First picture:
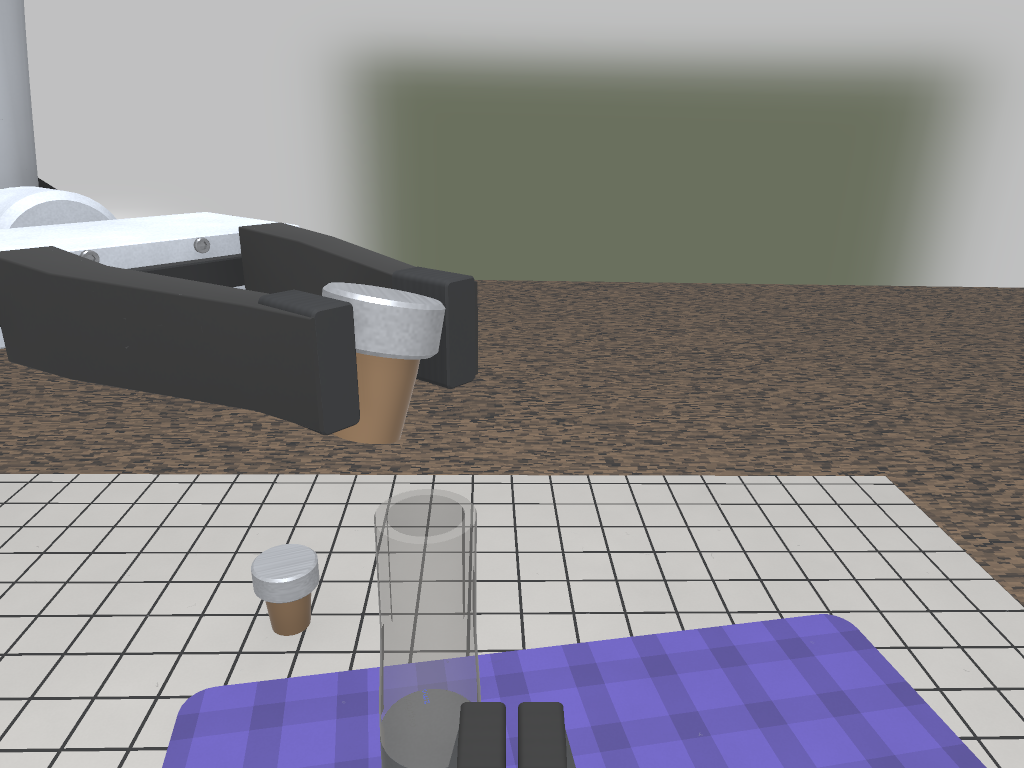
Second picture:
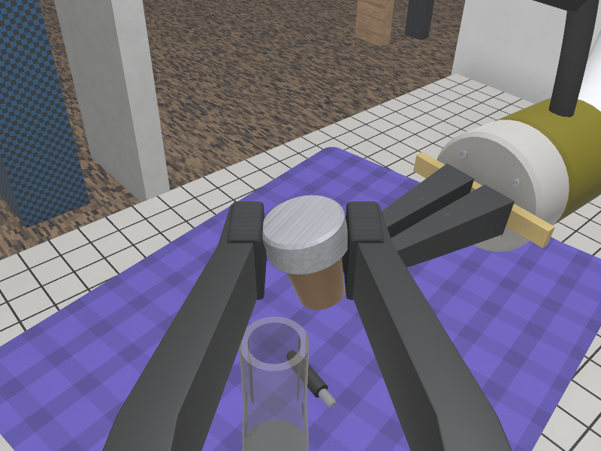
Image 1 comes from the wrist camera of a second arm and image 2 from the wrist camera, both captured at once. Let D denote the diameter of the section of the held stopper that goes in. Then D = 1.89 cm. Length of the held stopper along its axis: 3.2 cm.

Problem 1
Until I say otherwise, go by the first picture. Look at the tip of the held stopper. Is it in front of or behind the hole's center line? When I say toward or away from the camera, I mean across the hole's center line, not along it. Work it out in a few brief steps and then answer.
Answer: The first picture: tip at (365, 432), hole at (425, 514)
The second picture: tip at (321, 292), hole at (274, 342)
Let g be the gap along the axis, d the offset away from the first picture's camera, and s the offset to the right in the first picture
s ≈ -13.5 mm
In the first picture it looks 18.8 mm out along the axis: 0.85 g + 0.53 d + 0.02 s = 18.8
In the second picture it looks 16.2 mm out along the axis: 0.65 g - 0.55 d + 0.53 s = 16.2
Solving: g = 28.2 mm, d = -9.2 mm
Answer: In front
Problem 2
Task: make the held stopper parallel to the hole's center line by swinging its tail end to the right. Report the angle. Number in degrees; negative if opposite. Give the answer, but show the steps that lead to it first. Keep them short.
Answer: Tip at (365, 432)
30 mm back along its center line: (384, 301)
If it were straight, that would be at (357, 303)
The difference has a component of 26.5 px to the right
At about 4.76 px/mm, that's 26.5 / 4.76 = 5.6 mm
Its tail end leans asin(5.6 / 30) = 11° that way, so its tip points to the left
Answer: -11
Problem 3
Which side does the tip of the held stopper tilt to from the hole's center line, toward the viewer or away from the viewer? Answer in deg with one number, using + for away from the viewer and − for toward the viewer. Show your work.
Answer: If it were straight, the held stopper would be seen about 65° from end-on
It's seen about 73° from end-on
Its tail end leans 73 - 65 = 8° away from the viewer, so its tip points toward the viewer
Answer: -8
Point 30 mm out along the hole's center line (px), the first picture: (423, 406)
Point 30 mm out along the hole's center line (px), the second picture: (273, 283)
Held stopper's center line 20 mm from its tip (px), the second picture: (309, 247)
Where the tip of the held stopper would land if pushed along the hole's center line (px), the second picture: (318, 347)
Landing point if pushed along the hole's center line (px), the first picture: (371, 539)
